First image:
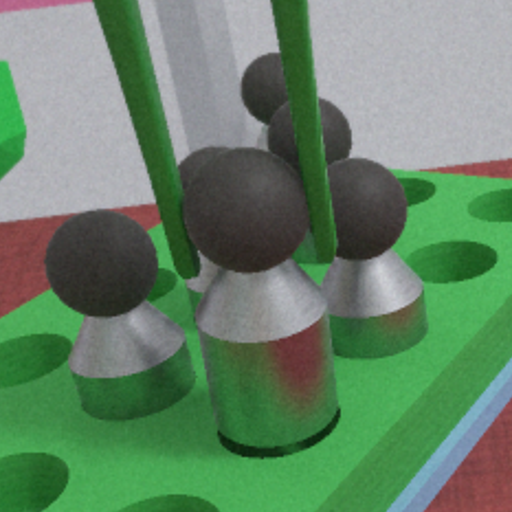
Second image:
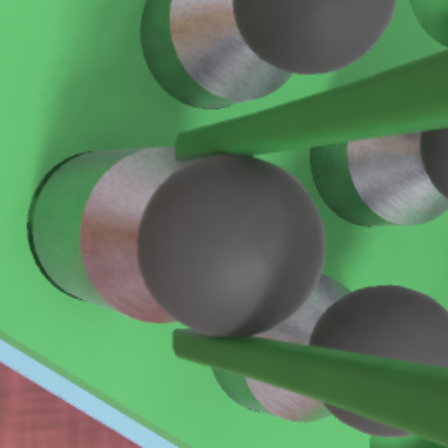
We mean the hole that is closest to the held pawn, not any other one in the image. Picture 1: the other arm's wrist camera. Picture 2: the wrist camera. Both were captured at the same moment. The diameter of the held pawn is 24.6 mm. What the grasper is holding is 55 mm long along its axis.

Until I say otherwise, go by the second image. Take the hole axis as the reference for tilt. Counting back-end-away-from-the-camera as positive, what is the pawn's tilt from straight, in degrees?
-4 degrees
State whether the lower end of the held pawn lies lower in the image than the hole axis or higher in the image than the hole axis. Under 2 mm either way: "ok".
ok
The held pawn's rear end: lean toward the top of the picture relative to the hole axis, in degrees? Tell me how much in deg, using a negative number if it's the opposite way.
-4
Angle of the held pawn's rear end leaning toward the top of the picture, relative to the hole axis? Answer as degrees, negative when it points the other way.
-4
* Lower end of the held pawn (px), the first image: (276, 409)
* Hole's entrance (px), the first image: (279, 421)
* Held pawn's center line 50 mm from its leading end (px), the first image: (242, 179)
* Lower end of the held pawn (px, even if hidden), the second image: (105, 226)
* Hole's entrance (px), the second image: (98, 226)
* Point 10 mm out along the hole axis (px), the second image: (124, 225)
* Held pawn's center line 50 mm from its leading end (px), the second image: (252, 249)
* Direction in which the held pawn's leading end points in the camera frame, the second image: [-0.23, -0.08, 0.97]
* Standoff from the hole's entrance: 2.8 mm
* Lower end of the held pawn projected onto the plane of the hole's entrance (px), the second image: (98, 226)
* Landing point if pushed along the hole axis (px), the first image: (279, 421)
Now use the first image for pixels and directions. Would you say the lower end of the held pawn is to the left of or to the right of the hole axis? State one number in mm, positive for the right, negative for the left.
0.0
